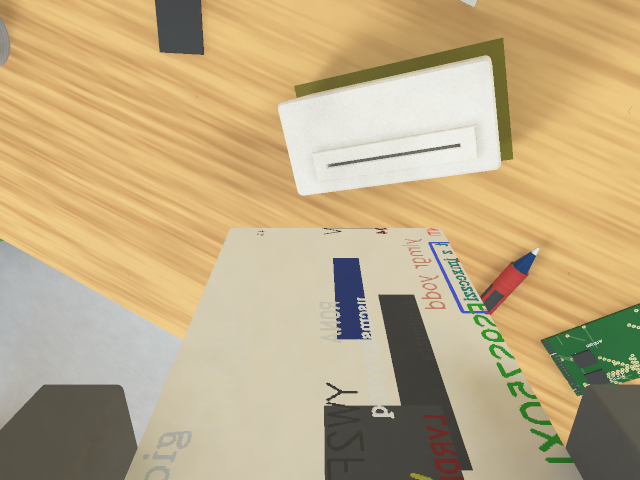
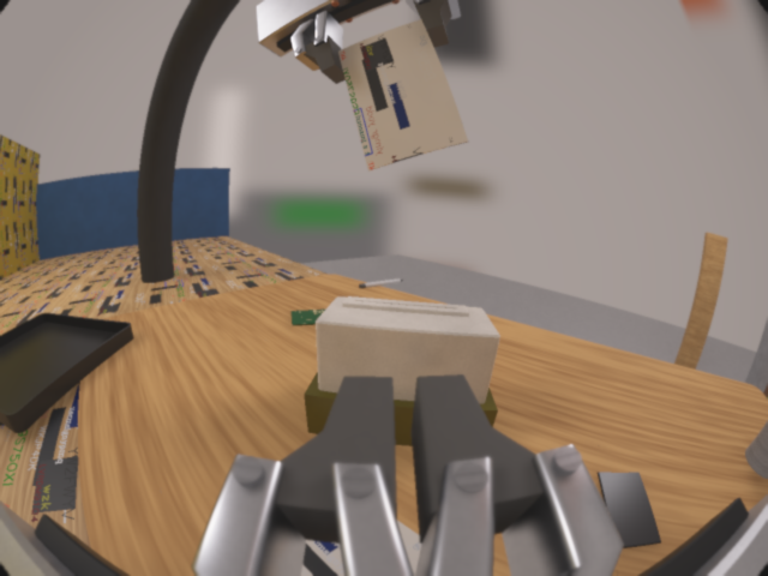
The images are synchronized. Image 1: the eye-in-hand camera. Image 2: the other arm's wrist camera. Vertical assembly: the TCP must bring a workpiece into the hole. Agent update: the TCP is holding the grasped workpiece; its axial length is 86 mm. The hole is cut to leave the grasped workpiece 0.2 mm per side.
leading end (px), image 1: (335,229)
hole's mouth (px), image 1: (390,156)
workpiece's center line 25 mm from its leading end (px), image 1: (339,279)
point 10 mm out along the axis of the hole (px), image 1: (385,161)
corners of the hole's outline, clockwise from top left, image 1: (329,164), (457,144), (457,147), (330,167)
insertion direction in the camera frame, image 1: [0.31, -0.37, 0.87]
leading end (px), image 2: (416,155)
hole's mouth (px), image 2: (406,304)
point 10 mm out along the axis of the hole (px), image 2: (407,286)
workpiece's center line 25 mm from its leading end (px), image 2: (404,113)
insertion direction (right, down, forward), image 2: [-0.05, 0.96, 0.26]
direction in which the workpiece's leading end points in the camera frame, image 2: [0.23, 0.97, 0.11]
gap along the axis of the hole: 77.5 mm
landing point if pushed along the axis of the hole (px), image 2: (407,303)
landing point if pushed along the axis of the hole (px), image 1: (390,161)

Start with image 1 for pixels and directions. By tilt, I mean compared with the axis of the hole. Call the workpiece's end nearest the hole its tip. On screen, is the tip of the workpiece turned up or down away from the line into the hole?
up

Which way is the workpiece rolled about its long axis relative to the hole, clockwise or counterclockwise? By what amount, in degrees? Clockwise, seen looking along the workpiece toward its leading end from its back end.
13° clockwise

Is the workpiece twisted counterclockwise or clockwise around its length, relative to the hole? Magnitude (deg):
13° clockwise

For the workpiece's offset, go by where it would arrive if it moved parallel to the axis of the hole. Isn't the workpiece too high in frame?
No

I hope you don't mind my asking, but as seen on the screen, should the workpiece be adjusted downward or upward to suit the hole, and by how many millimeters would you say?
Upward, 2.3 mm

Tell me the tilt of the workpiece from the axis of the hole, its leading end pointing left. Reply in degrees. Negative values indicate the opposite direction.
18

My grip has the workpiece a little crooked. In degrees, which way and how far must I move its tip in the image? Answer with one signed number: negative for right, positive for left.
-18°

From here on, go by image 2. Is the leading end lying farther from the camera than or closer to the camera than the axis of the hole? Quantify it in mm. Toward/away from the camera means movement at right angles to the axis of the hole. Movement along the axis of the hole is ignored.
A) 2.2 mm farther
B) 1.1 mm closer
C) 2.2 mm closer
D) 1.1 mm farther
A

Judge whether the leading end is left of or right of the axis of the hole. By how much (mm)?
0.5 mm right
